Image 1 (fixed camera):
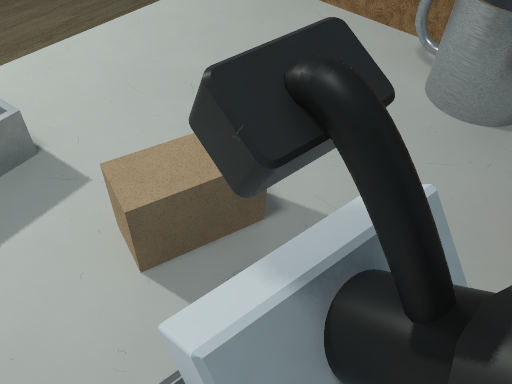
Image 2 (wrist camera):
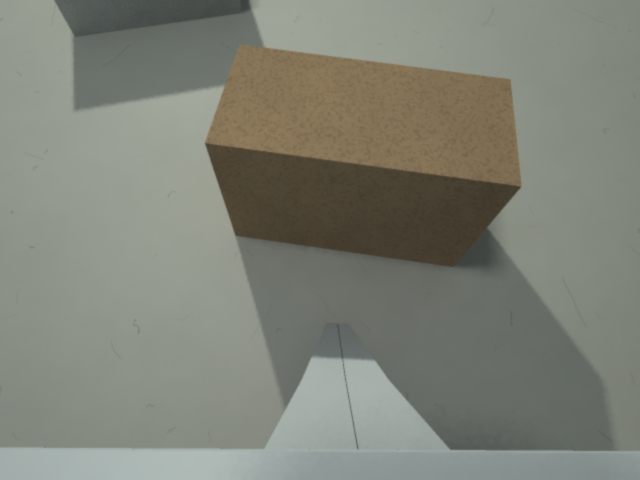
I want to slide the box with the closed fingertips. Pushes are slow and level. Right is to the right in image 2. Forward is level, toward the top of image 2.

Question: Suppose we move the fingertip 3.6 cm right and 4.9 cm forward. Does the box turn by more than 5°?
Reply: Yes

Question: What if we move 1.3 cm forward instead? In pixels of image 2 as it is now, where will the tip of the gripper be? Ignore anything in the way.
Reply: (336, 291)
